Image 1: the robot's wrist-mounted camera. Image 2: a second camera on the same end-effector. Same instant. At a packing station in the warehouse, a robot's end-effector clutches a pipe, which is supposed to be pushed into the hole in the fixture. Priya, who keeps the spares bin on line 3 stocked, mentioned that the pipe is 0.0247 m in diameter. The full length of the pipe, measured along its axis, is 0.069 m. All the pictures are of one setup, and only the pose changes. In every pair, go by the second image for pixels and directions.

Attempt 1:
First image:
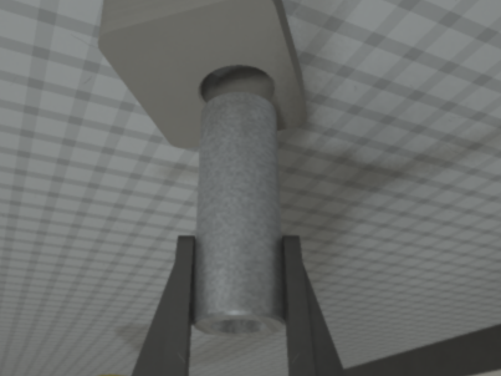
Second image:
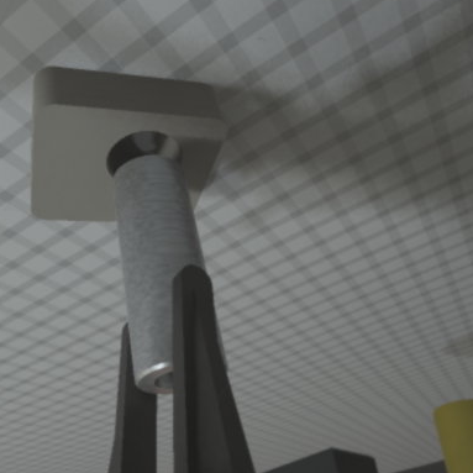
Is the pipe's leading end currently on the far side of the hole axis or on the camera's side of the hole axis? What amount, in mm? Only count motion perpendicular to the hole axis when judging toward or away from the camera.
0.0 mm
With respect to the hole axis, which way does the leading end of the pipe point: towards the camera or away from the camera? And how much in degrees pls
towards, 1 degree
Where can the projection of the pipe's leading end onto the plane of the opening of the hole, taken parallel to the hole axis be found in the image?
[144, 160]

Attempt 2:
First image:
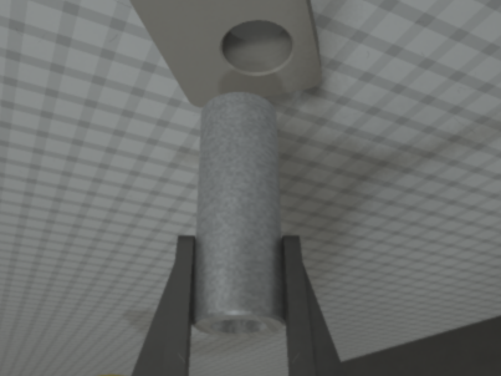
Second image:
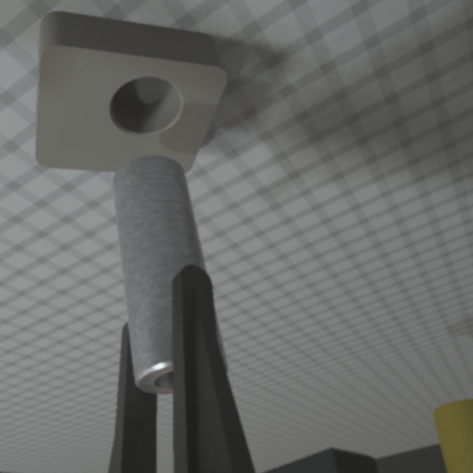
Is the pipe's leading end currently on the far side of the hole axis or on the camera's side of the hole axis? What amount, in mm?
far side, 5.5 mm
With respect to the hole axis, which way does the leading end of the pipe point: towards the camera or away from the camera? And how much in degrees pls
0 degrees
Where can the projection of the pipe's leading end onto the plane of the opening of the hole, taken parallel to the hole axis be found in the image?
[138, 121]

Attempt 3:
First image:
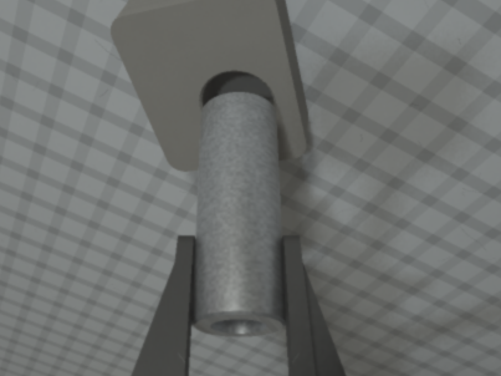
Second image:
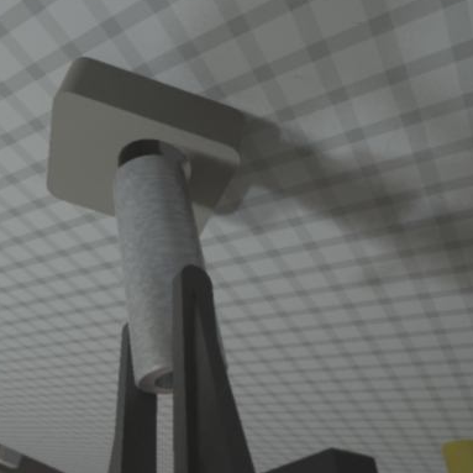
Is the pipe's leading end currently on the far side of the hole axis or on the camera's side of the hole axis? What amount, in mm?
camera's side, 1.8 mm
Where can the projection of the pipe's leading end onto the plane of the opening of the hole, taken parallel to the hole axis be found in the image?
[154, 164]
